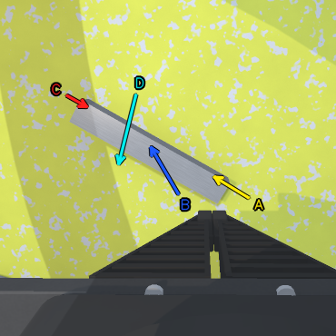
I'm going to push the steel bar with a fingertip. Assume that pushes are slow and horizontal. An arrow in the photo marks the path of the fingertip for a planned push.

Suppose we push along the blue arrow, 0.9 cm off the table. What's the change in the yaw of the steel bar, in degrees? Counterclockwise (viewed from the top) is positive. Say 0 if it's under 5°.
17
